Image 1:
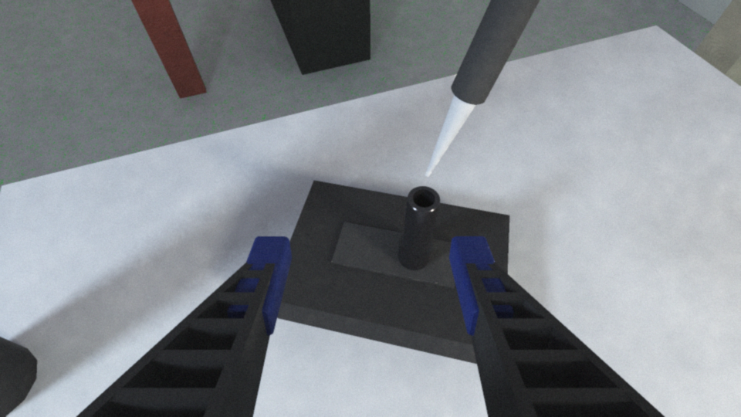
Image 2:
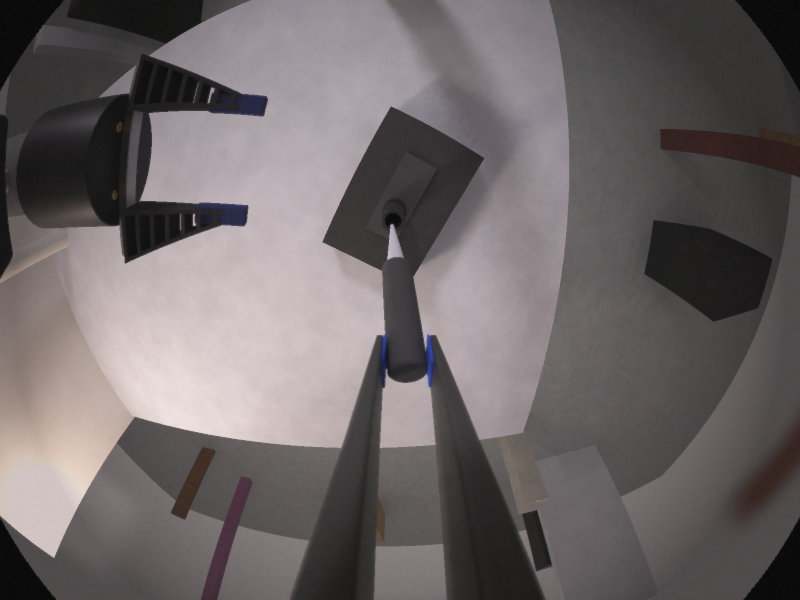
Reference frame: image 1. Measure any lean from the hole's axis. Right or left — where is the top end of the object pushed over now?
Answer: It is pushed over to the right.
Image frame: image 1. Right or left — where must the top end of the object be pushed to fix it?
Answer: It must be pushed to the left.
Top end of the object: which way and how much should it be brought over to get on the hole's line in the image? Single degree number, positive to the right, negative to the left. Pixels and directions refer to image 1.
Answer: -13°
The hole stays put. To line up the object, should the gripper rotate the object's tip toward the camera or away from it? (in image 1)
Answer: Rotate the tip 12° away from the camera.
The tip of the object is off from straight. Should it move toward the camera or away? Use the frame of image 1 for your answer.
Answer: away
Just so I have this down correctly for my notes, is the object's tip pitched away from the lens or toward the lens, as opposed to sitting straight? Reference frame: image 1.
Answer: Toward
